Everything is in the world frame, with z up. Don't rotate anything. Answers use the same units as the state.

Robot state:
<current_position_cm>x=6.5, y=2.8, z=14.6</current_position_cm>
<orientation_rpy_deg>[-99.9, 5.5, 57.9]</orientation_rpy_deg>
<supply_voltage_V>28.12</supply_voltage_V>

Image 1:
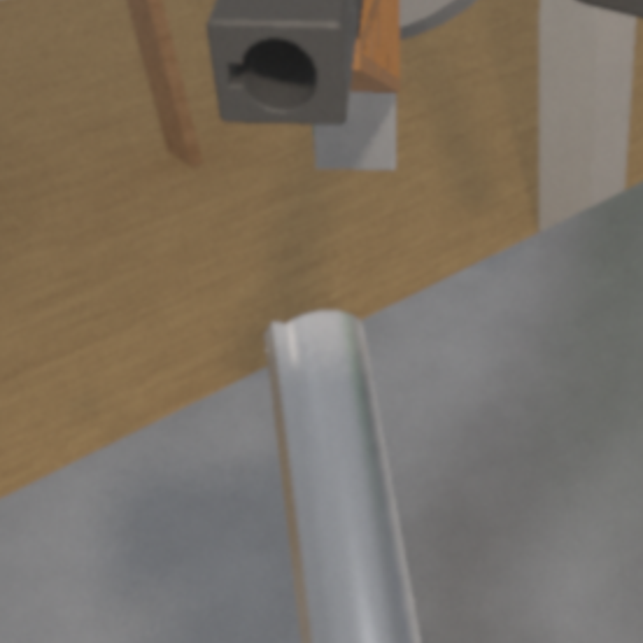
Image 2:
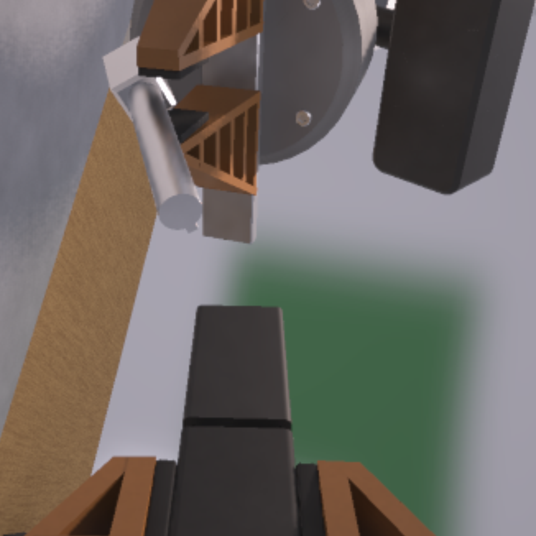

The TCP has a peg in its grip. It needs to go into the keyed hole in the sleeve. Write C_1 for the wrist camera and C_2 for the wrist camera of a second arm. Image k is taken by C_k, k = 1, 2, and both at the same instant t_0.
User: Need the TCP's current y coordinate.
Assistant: 2.8 cm
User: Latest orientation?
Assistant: [-99.9, 5.5, 57.9]
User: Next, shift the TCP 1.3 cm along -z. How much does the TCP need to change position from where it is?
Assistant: x=0.0, y=0.0, z=-1.3
